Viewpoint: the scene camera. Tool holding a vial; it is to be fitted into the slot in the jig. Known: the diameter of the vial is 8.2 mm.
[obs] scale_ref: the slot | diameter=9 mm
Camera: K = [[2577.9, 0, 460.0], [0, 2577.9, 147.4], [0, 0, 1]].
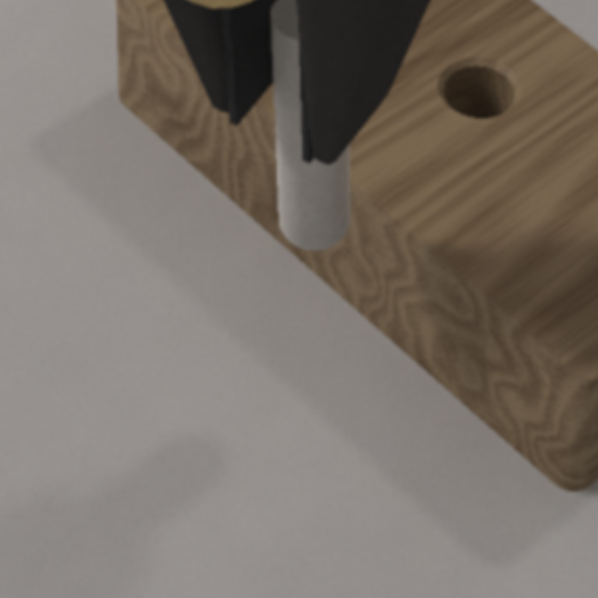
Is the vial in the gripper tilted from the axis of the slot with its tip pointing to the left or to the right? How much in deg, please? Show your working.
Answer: Tip at [315, 225]
10 mm back along its center line: [313, 169]
If it were straight, that would be at [318, 168]
The difference has a component of 4.6 px to the left
At about 8.95 px/mm, that's 4.6 / 8.95 = 0.5 mm
Its tail end leans asin(0.5 / 10) = 3° that way, so its tip points to the right
Answer: right, 3 degrees
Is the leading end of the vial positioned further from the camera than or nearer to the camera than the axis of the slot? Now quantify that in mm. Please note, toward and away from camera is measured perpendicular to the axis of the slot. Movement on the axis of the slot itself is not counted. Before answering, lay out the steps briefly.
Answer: Tip at [315, 225], slot at [479, 87]
Gap along the axis ≈ 5.8 mm
Pushed straight in, it lands at [313, 257]
Its miss has a component of 184.6 px nearer to the camera
Scale that way ≈ 6.23 px/mm
Offset = 184.6 / 6.23 = 29.6 mm
Answer: nearer, 29.6 mm
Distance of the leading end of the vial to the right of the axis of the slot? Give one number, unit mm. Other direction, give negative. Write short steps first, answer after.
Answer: Tip at [315, 225], slot at [479, 87]
Gap along the axis ≈ 5.8 mm
Pushed straight in, it lands at [313, 257]
Its miss has a component of 149.4 px to the left
Scale that way ≈ 8.31 px/mm
Offset = 149.4 / 8.31 = 18.0 mm
Answer: -18.0
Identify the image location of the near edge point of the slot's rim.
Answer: [477, 114]
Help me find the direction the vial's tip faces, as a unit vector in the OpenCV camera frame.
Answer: [-0.03, 0.65, 0.76]
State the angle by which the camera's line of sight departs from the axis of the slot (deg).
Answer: 43 degrees
